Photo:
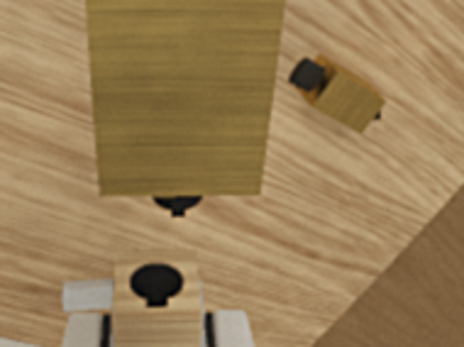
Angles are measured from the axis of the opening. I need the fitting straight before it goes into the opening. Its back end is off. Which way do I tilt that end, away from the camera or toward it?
Away from the camera.
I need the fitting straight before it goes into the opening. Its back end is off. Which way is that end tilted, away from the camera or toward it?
Toward the camera.
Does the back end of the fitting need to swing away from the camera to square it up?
Yes
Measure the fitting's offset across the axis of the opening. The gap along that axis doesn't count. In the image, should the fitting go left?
Yes
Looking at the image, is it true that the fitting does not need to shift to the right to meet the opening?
Yes
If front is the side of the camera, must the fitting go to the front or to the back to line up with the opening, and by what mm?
To the back, 2 mm.
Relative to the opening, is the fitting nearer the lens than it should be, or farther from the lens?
Nearer
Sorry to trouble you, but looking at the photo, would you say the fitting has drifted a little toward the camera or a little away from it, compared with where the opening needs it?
toward
